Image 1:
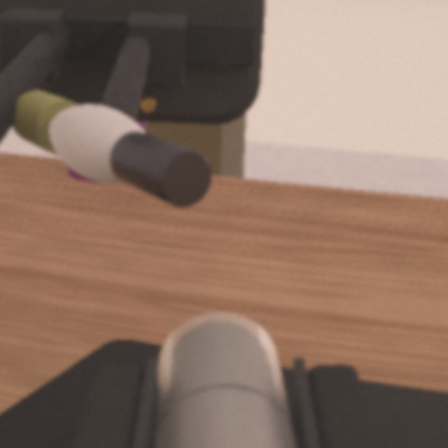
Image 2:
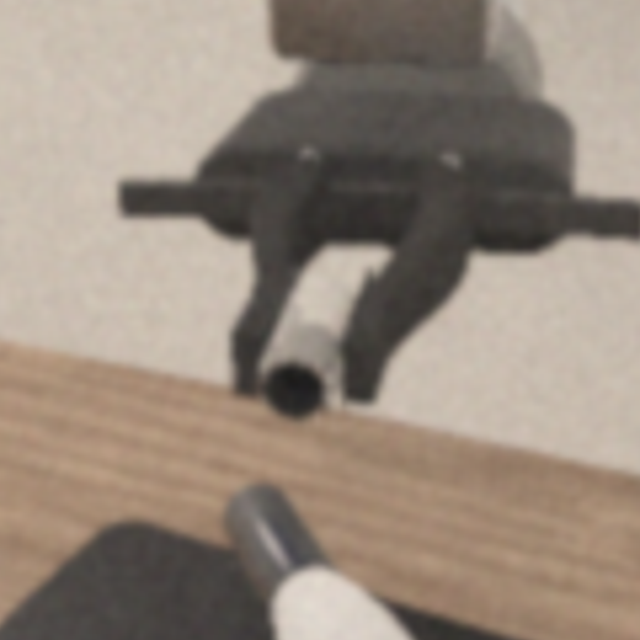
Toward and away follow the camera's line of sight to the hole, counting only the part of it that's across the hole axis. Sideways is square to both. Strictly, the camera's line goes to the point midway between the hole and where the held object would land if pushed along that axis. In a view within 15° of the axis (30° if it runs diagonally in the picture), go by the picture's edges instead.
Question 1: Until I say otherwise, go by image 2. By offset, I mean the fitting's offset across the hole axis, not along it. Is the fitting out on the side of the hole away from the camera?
No
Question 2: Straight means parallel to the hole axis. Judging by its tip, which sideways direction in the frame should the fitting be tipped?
Right
